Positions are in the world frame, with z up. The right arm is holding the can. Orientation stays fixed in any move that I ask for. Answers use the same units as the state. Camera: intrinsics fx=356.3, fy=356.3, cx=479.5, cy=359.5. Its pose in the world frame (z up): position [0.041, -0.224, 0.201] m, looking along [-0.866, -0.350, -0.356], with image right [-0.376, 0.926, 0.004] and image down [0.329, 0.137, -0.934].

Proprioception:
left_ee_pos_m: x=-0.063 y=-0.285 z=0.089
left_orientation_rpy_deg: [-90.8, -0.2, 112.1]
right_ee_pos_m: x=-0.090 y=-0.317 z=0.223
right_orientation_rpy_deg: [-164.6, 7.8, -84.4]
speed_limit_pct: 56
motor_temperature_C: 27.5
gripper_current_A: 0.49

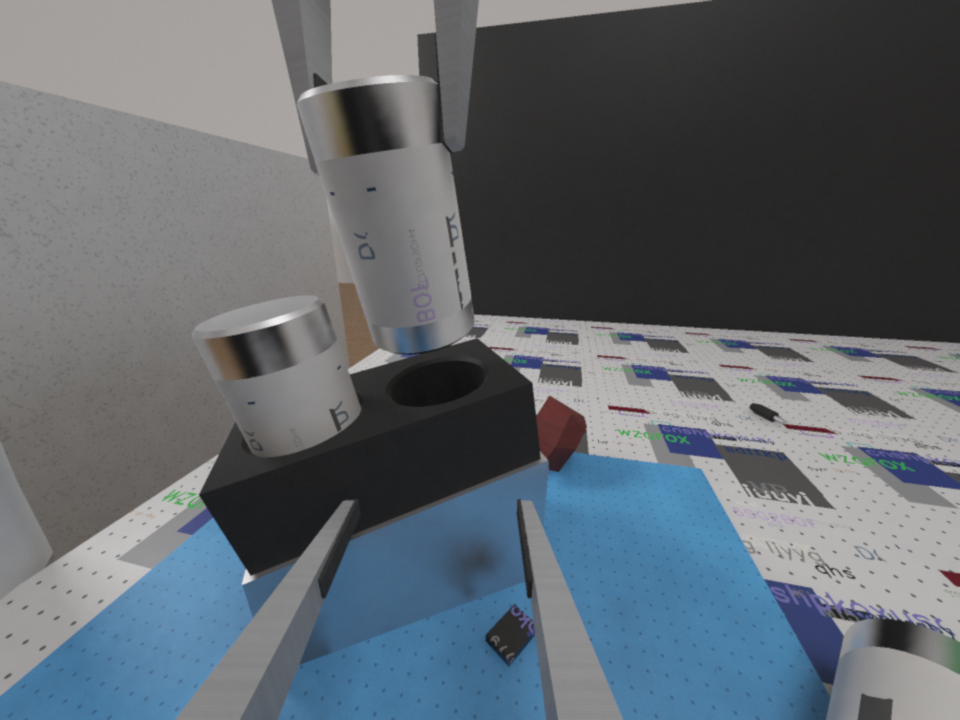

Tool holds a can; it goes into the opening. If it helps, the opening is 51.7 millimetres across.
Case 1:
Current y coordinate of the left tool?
-0.285 m

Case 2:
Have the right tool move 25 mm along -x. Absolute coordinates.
x=-0.115 y=-0.317 z=0.223

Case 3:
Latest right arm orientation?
[-164.6, 7.8, -84.4]

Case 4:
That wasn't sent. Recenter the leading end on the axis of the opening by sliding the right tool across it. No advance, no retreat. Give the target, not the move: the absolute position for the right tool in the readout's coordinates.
x=-0.091 y=-0.317 z=0.223
